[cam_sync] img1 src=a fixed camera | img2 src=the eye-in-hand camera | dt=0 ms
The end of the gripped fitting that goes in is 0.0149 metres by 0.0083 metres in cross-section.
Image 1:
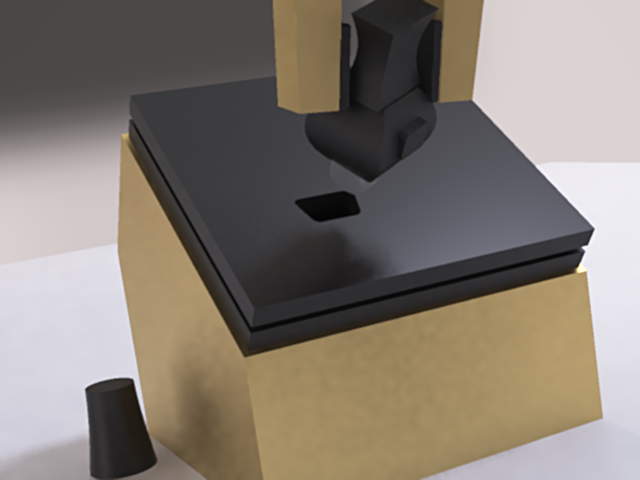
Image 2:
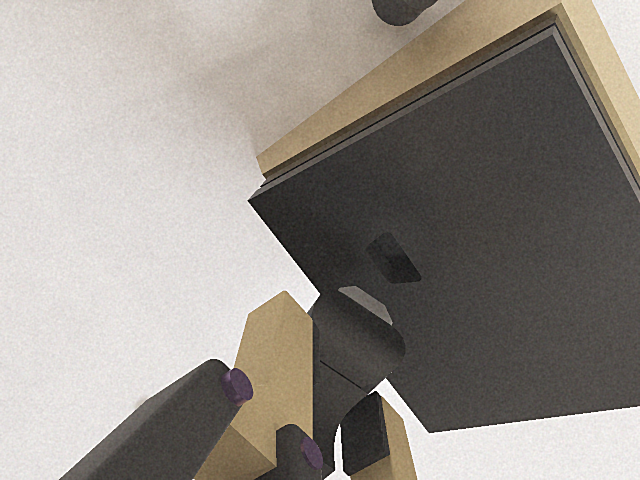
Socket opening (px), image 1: [330, 206]
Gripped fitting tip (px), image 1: [358, 183]
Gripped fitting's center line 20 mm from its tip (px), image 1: [373, 112]
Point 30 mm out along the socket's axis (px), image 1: [352, 101]
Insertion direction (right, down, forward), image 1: [-0.15, 0.75, 0.65]
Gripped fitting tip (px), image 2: [365, 301]
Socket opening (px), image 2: [391, 261]
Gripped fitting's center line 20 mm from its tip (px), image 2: [335, 359]
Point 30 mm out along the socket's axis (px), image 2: [353, 344]
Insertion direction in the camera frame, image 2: [0.37, -0.57, 0.73]
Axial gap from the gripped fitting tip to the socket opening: 10.8 mm
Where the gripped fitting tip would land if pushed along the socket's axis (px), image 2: [378, 274]
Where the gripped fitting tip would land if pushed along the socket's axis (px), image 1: [350, 219]
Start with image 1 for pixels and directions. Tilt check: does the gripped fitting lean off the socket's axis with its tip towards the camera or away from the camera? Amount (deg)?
1° away
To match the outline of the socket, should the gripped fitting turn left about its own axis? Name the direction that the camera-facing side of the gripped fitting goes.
Yes
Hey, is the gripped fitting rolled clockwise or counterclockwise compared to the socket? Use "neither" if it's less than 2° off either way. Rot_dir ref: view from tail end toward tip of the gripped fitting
Counterclockwise
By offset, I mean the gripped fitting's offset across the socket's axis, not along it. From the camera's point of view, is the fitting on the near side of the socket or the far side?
The near side.
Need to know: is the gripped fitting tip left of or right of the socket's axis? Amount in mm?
5.2 mm right
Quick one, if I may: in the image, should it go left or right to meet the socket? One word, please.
left
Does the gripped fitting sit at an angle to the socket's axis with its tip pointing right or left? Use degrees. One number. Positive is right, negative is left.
0
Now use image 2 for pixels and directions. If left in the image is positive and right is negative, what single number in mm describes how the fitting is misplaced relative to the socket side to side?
+1.6 mm
